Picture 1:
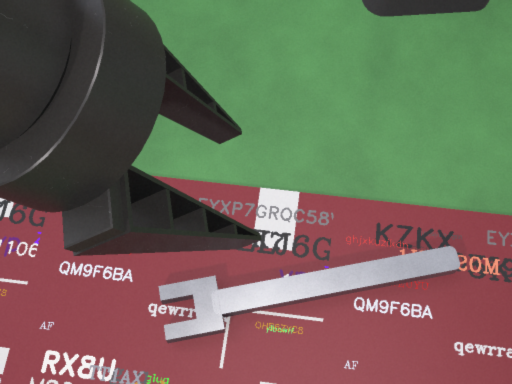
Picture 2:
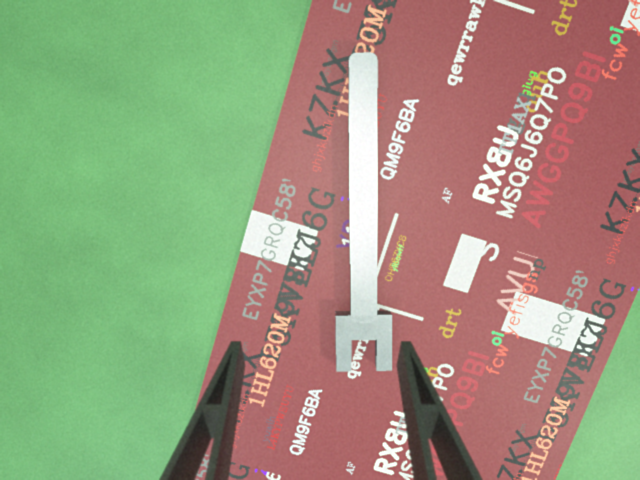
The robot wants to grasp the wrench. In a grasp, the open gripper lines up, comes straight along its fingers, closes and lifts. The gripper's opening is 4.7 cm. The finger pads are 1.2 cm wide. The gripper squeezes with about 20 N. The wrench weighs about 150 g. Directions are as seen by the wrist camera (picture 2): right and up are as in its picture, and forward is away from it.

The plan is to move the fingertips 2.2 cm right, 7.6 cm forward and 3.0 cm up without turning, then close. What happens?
The fingers miss it, and close on air.

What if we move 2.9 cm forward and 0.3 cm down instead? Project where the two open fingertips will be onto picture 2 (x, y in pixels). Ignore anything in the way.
(257, 341) and (384, 341)

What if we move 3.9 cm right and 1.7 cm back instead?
(379, 371) and (559, 371)

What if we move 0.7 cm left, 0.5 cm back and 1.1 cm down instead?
(214, 397) and (376, 397)

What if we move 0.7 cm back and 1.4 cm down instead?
(238, 409) and (403, 409)
